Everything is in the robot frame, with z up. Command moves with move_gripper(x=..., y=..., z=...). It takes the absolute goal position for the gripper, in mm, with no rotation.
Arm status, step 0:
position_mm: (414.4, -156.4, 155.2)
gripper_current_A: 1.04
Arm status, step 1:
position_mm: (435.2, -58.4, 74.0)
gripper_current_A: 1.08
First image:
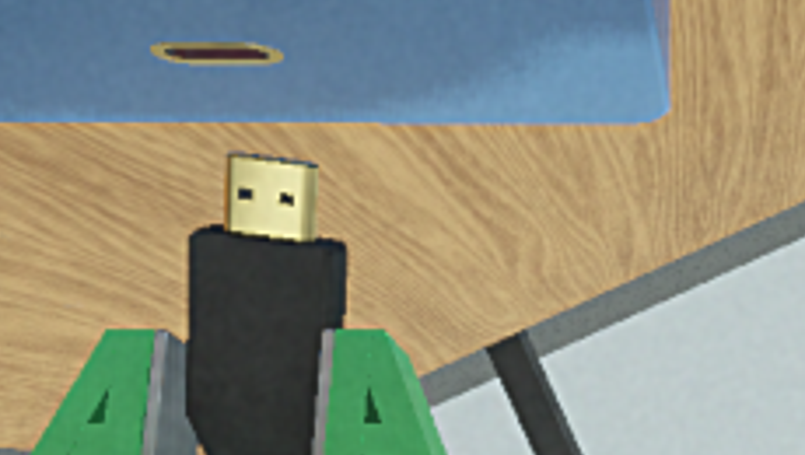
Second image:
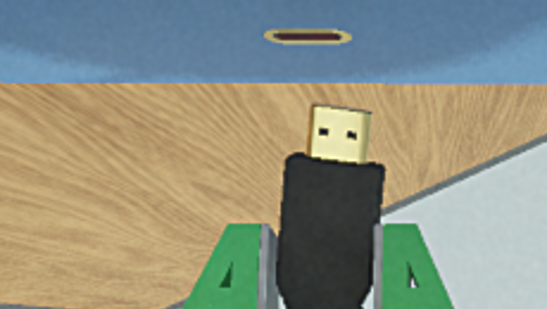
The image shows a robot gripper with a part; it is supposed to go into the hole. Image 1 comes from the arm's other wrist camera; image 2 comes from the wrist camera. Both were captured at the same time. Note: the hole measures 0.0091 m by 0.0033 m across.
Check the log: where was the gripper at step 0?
(414.4, -156.4, 155.2)
